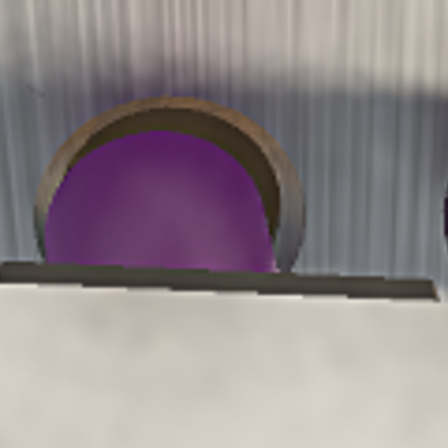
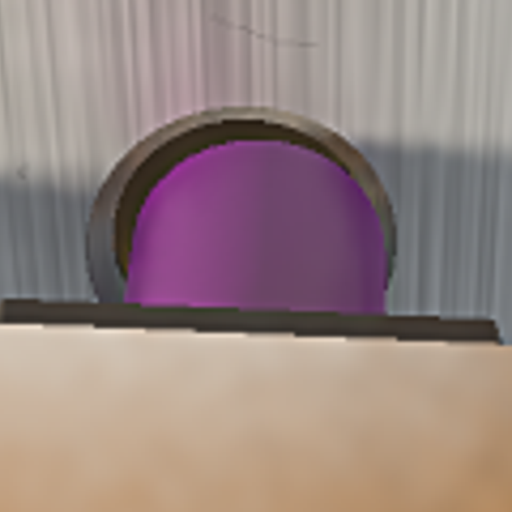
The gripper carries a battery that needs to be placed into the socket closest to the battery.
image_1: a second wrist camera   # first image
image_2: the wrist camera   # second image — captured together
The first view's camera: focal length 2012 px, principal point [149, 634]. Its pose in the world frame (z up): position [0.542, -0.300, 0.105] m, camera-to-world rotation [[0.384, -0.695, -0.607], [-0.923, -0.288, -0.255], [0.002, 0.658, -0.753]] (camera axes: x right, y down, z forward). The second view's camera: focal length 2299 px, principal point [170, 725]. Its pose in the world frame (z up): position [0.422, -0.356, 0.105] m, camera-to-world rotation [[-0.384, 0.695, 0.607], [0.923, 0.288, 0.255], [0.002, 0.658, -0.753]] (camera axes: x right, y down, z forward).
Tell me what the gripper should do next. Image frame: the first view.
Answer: Swing the battery's rear end 3.8° left, pivoting on its leading end. Move the battery 1.0 mm right. Then guide it straight in.

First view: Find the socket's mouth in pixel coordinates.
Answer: [169, 222]

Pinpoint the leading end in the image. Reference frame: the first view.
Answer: [154, 229]

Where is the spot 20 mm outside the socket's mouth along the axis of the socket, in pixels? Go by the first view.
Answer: [173, 397]

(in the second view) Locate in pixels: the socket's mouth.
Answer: [241, 250]

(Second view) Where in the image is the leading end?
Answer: [258, 252]

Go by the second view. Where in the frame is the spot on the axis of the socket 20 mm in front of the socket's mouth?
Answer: [251, 450]

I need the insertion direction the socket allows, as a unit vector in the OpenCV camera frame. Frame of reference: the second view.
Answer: [0.00, -0.66, 0.75]

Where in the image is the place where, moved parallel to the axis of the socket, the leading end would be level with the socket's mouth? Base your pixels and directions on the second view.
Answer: [258, 247]

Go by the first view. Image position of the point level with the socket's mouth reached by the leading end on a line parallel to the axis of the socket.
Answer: [154, 225]

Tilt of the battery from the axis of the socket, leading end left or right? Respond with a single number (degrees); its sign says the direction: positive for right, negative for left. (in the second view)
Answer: 3.8

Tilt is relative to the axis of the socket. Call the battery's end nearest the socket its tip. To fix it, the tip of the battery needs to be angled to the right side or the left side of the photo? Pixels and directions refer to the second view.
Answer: It needs to be angled to the left side.

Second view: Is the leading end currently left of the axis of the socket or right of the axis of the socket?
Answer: right

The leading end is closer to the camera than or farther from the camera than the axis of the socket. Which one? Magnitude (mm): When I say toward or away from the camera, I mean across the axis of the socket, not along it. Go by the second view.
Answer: closer, 0.1 mm
